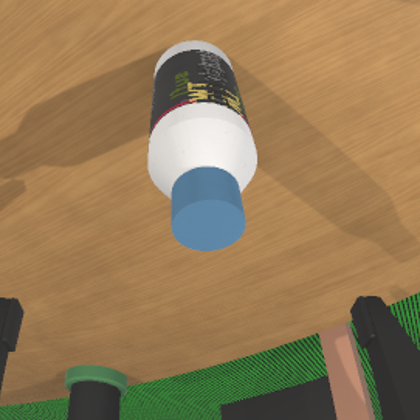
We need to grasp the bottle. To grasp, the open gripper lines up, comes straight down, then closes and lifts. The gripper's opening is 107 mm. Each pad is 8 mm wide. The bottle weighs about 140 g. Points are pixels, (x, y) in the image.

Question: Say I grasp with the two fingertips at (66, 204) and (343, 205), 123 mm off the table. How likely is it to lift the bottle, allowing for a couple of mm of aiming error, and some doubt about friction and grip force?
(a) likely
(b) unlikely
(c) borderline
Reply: a
